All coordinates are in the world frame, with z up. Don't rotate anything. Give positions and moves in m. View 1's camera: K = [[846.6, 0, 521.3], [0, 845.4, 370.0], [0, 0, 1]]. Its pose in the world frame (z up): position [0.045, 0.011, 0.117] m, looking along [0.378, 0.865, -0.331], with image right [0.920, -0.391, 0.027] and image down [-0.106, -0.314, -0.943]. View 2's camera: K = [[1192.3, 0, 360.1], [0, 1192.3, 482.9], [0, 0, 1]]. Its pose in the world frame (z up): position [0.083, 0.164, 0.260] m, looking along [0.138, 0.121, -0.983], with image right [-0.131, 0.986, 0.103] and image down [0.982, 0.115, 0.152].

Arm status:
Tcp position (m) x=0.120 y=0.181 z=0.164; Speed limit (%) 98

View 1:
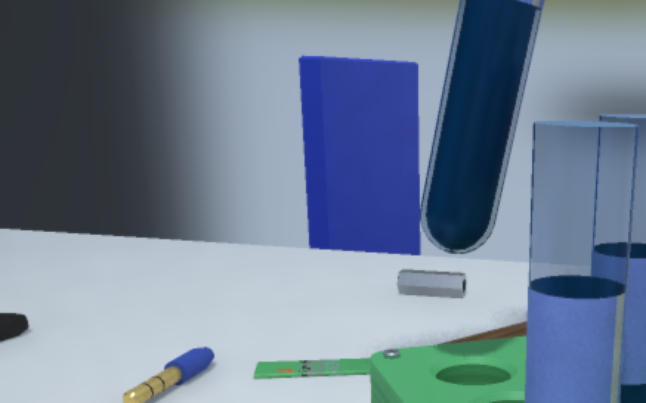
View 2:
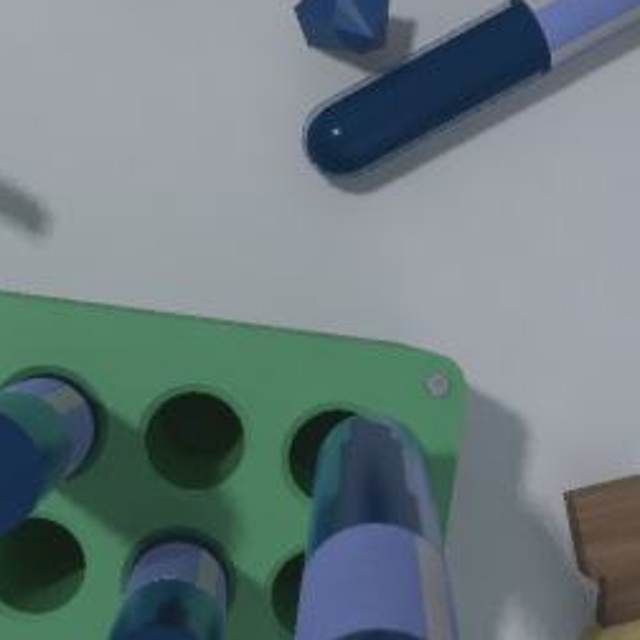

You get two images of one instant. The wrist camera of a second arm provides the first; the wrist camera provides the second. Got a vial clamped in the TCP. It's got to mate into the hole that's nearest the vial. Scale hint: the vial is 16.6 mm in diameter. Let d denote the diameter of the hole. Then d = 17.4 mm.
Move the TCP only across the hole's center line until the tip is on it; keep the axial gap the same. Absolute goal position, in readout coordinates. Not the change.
x=0.125 y=0.179 z=0.164
